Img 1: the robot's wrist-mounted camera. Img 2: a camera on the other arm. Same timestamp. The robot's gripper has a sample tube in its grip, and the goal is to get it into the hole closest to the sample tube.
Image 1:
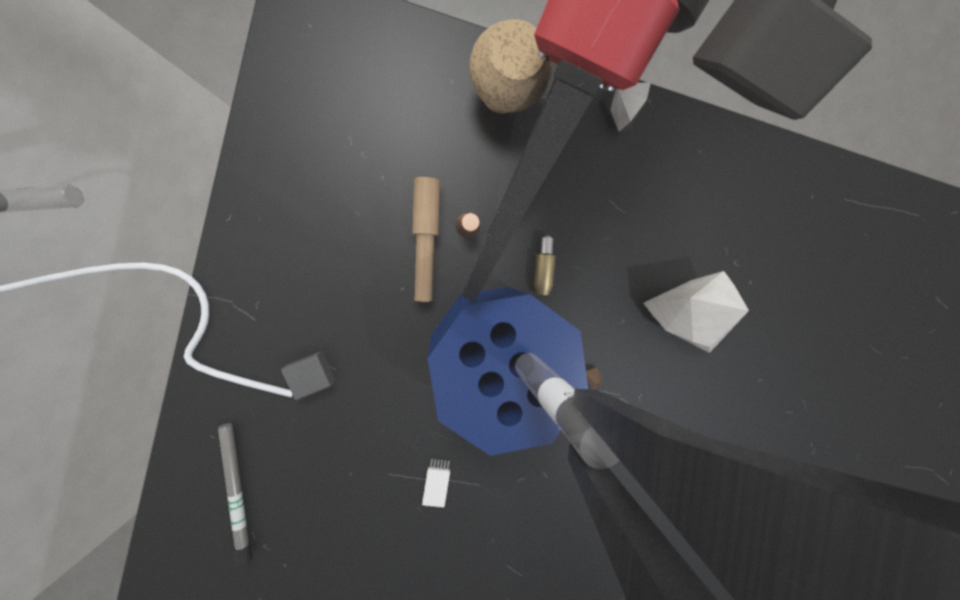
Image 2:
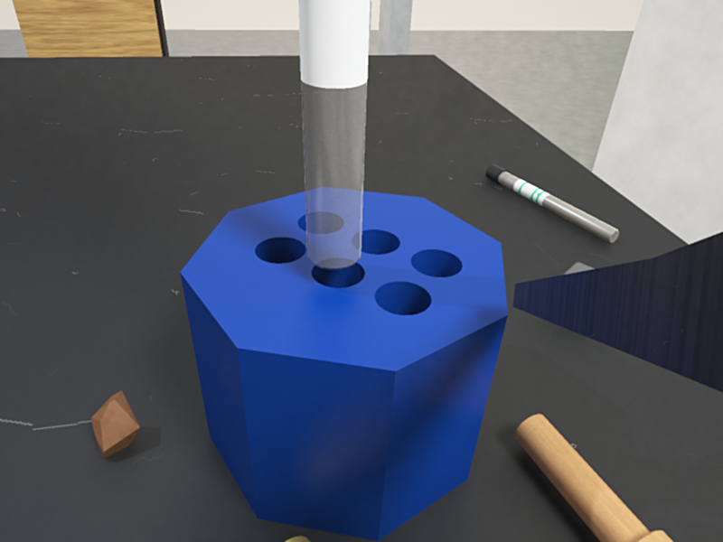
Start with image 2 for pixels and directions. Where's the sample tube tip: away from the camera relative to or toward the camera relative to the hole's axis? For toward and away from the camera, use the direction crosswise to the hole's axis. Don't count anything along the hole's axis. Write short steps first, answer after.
Image 2: leading end at (334, 256), hole at (338, 272)
Image 1: leading end at (527, 365), hole at (521, 365)
Let g be the gap along the axis, d the offset away from image 2's camera, and s the offset to the right in image 2
s ≈ -1.2 mm
In image 2 it looks 4.3 mm out along the axis: 0.83 g + 0.56 d = 4.3
In image 1 it looks 2.5 mm across the axis (right is positive): -0.89 d - 0.45 s = 2.5
Solving: g = 6.7 mm, d = -2.2 mm
=> Toward
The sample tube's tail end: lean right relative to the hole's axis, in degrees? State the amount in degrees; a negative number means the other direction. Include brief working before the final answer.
Leading end at (334, 256)
50 mm back along its center line: (334, 62)
If it were straight, that would be at (336, 62)
The difference has a component of 2.6 px left
At about 4.62 px/mm, that's 2.6 / 4.62 = 0.6 mm
Its tail end leans asin(0.6 / 50) = 1° that way, so its leading end points right
=> -1
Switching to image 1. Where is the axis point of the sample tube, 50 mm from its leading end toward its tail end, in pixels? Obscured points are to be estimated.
(557, 397)
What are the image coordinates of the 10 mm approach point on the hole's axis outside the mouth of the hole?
(525, 370)
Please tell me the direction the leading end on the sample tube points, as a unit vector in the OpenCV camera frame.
[-0.11, -0.06, 0.99]
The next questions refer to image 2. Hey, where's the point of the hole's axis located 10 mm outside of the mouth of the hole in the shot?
(338, 241)
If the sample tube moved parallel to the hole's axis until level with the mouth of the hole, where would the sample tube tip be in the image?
(333, 276)
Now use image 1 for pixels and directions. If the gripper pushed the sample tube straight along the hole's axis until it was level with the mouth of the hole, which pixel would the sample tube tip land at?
(525, 362)
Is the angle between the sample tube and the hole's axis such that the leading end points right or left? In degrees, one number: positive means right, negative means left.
-1
